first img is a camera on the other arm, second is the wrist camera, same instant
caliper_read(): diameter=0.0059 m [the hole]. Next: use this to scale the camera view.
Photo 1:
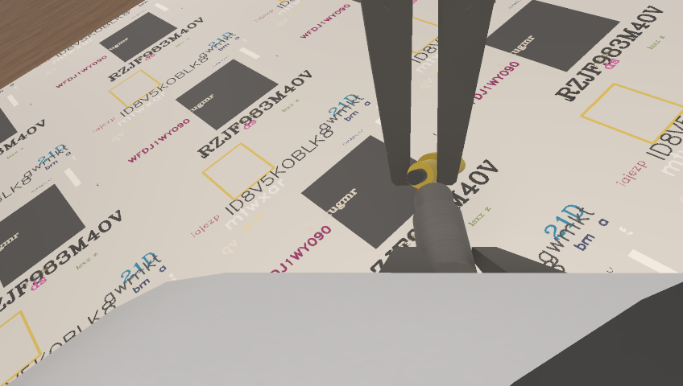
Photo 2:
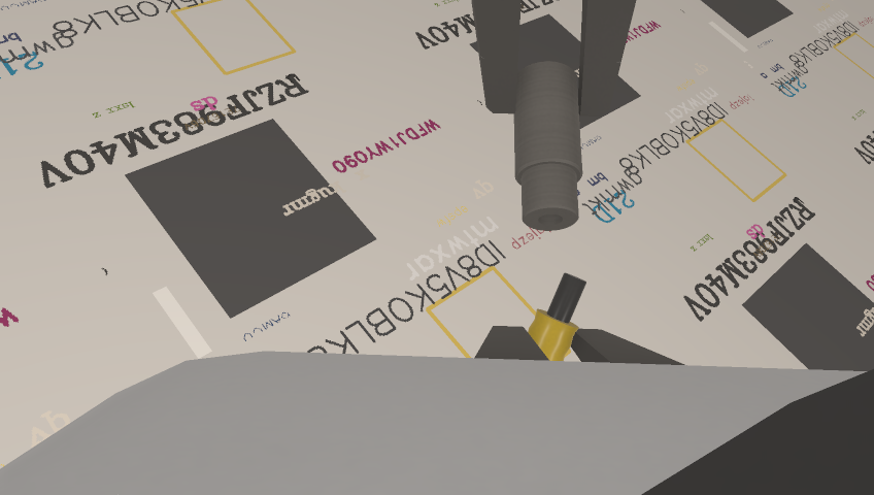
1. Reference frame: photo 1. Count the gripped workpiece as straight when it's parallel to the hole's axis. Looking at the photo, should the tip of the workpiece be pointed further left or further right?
It should be pointed further right.

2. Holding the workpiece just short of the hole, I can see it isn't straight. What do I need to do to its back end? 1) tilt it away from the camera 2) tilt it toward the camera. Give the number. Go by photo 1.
2

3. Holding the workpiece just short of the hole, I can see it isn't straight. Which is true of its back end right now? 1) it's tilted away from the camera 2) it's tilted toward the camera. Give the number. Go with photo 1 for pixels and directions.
1

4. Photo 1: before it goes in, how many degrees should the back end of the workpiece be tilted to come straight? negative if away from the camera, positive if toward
+32°

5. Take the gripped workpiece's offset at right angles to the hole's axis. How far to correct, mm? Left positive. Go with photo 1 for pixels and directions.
-5.7 mm

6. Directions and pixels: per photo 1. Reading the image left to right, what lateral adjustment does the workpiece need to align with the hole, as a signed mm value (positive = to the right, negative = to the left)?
+5.7 mm

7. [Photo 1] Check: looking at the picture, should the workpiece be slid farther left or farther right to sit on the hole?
Farther right
